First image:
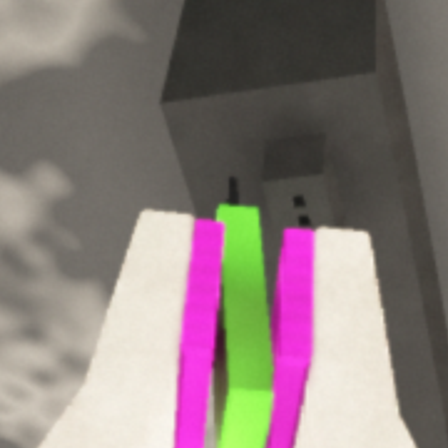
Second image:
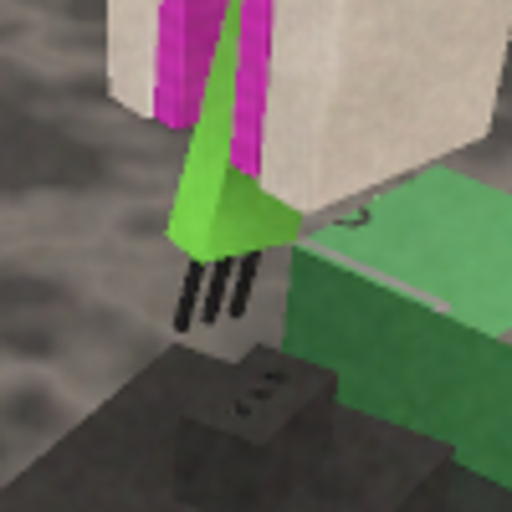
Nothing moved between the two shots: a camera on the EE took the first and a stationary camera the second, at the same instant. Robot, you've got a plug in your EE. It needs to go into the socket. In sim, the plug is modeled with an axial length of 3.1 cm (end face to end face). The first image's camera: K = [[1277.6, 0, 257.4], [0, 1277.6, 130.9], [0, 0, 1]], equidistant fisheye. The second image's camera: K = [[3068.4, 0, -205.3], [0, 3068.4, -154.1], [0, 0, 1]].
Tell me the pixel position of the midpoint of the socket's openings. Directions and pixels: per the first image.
(303, 221)

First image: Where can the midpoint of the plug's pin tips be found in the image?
(229, 202)

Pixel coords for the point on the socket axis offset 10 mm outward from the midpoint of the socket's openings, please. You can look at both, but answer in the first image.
(297, 291)

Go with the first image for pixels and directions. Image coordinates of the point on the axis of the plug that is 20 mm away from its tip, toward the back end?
(238, 338)

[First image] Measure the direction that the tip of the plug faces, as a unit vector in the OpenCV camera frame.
[-0.06, -0.53, 0.85]

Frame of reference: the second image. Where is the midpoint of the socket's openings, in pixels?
(259, 392)

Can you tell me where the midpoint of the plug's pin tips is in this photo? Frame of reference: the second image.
(207, 322)

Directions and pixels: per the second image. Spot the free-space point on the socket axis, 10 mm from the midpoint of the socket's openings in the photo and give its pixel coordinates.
(272, 260)

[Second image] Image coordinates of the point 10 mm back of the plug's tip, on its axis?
(242, 197)

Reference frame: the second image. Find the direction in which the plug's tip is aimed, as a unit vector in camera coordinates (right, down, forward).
[-0.18, 0.89, 0.41]

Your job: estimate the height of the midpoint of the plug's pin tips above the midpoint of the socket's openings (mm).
1

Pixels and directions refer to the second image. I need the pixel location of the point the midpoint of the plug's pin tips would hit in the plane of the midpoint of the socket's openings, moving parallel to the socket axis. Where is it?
(206, 334)

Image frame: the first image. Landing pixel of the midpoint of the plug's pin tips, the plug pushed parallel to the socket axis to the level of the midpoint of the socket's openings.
(230, 195)

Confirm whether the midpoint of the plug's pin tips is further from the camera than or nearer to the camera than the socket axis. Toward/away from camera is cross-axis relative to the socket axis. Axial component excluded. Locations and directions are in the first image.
nearer

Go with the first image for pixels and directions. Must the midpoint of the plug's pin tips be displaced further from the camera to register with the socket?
yes

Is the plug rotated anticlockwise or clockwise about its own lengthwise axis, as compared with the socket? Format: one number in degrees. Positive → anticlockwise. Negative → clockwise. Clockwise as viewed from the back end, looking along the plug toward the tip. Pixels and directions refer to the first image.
-20

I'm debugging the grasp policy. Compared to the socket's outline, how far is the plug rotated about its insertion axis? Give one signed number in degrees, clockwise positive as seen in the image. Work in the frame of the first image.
20°

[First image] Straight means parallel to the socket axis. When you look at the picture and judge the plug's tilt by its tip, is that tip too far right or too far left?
The tip is too far left.

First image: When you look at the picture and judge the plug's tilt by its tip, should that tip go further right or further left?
The tip should go further right.

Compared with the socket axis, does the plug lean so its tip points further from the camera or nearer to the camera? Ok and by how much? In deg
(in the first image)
5 deg further

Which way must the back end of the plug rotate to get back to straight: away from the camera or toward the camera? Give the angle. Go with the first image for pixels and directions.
Away from the camera, 5°
